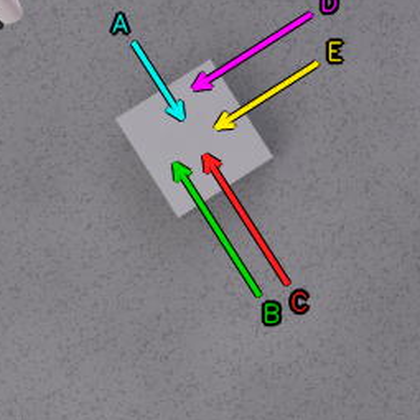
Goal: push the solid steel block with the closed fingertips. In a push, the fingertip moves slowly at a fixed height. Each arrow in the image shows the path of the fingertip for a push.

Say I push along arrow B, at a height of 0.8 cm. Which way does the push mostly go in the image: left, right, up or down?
up

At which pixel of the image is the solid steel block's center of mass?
(197, 141)

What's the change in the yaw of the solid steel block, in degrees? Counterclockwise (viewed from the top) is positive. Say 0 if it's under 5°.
-25
